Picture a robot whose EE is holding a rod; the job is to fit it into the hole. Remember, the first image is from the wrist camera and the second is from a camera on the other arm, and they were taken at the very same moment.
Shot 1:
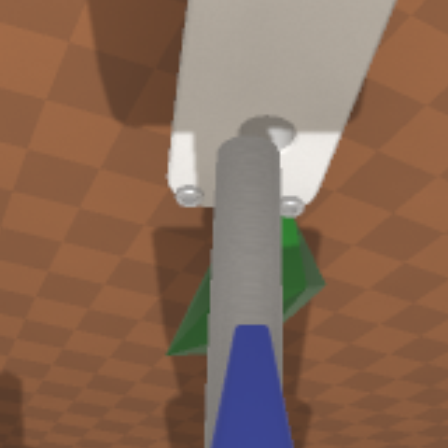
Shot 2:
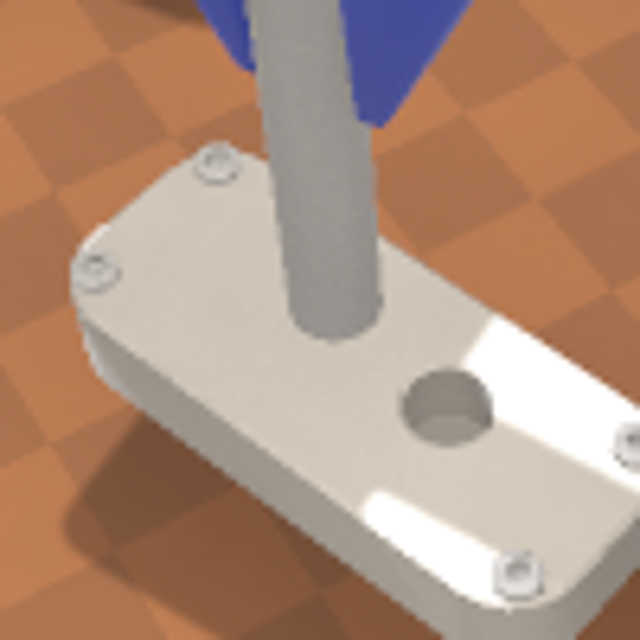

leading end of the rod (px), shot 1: (248,156)
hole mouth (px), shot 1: (267,136)
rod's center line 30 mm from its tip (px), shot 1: (245,307)
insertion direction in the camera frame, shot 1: [0.01, -0.92, 0.39]
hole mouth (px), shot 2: (448,403)
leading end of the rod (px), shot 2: (335,302)
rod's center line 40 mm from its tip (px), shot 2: (311,71)
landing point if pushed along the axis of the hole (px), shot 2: (343,379)
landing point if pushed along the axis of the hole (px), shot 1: (249,91)

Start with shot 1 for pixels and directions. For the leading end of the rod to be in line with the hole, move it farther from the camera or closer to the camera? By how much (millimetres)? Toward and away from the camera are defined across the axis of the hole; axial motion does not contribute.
farther, 13.2 mm

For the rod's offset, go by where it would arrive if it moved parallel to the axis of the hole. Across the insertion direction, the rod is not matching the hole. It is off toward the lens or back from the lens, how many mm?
Toward the lens, 13.2 mm.
